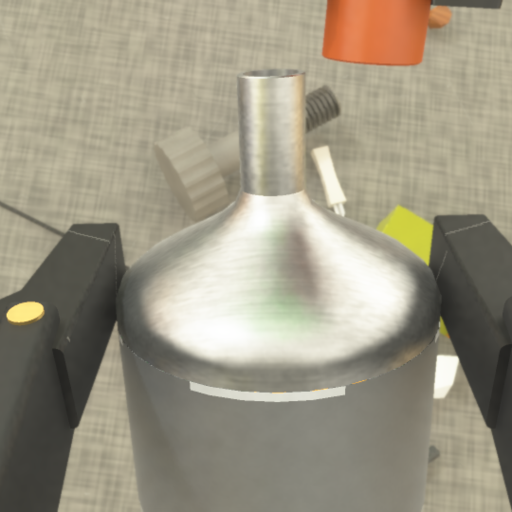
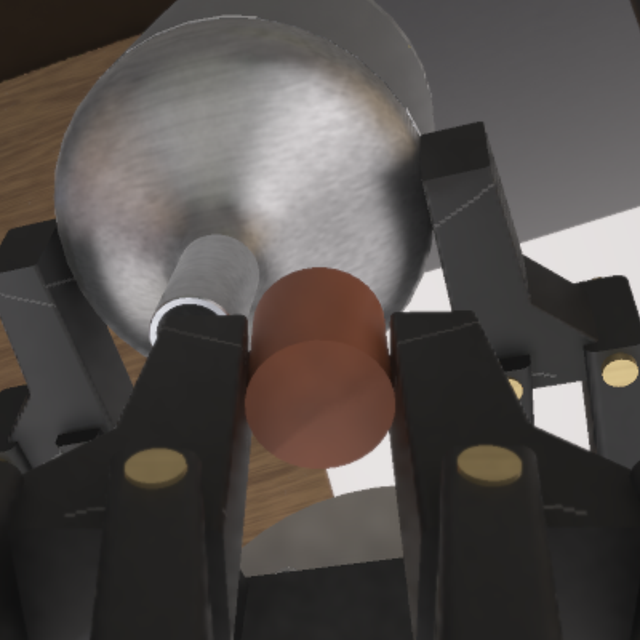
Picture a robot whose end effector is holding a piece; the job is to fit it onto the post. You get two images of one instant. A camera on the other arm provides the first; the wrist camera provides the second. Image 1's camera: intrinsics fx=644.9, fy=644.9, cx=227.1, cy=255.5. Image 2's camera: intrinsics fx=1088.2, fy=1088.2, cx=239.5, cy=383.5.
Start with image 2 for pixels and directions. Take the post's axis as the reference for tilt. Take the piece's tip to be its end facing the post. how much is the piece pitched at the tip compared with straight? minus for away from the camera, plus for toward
-2.0°
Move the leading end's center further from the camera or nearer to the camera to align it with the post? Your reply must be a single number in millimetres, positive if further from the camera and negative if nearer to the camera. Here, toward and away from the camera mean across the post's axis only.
6.6
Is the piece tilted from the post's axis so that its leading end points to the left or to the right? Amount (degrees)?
left, 5.0 degrees
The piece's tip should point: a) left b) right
b
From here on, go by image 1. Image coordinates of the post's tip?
(270, 72)
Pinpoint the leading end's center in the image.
(371, 59)
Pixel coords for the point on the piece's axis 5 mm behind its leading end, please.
(375, 23)
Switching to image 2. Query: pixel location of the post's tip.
(193, 337)
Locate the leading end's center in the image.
(318, 326)
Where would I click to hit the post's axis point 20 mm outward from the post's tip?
(154, 434)
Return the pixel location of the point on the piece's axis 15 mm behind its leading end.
(319, 397)
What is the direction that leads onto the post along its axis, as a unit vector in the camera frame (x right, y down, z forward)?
[0.15, -0.50, 0.85]
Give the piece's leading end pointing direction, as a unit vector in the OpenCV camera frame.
[0.06, -0.50, 0.87]
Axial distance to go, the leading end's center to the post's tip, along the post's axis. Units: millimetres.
1.4 mm
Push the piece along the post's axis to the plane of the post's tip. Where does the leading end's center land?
(319, 320)
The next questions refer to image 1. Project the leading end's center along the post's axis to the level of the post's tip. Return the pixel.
(370, 69)
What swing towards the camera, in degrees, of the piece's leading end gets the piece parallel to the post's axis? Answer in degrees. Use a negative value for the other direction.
0.4
